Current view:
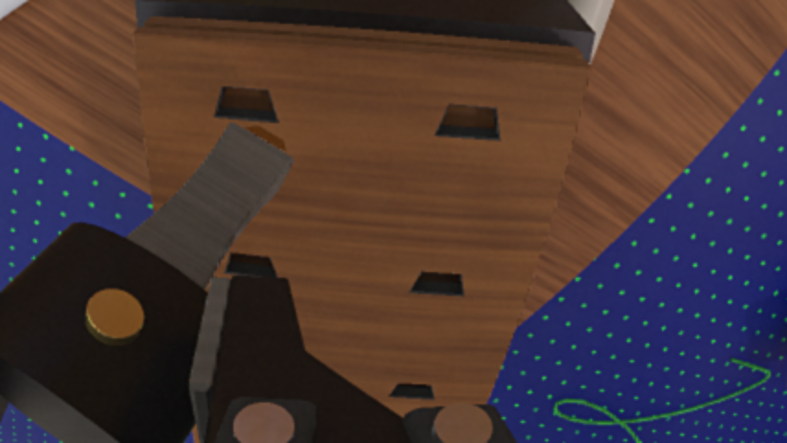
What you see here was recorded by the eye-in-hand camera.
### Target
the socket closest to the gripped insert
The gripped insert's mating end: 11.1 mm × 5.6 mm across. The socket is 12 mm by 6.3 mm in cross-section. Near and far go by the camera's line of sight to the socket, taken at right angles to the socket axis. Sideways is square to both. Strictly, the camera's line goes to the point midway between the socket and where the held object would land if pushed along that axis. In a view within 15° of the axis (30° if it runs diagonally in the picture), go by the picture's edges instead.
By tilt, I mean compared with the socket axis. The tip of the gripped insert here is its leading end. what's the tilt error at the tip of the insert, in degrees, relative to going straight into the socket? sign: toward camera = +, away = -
+5°

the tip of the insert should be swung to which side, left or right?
left

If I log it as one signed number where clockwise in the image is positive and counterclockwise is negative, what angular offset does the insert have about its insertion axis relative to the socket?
23°

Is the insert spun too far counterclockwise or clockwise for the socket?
Clockwise

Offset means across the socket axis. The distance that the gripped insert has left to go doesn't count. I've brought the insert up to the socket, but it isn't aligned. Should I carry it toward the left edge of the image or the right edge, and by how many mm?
The left edge, 6.3 mm

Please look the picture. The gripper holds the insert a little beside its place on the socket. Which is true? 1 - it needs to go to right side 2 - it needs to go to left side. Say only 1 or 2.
2
